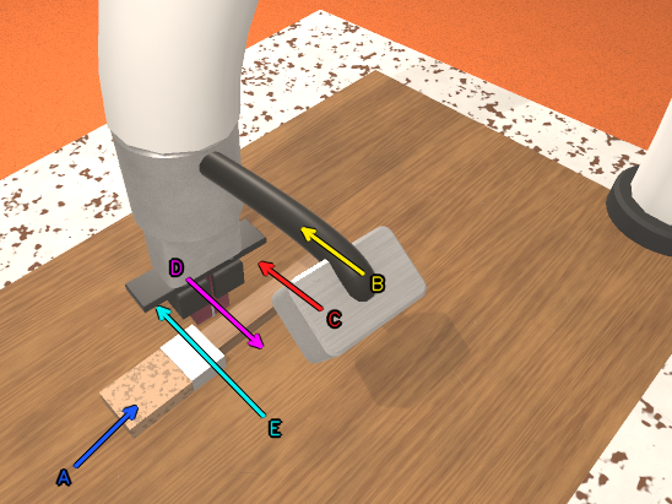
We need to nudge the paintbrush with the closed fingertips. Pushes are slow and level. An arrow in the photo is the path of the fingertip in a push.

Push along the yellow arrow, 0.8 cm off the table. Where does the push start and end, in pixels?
From (362, 273) to (303, 229)

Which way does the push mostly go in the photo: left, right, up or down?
left

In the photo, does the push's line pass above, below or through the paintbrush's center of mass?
Above it

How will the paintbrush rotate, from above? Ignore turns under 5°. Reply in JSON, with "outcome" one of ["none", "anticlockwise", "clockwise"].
{"outcome": "anticlockwise"}
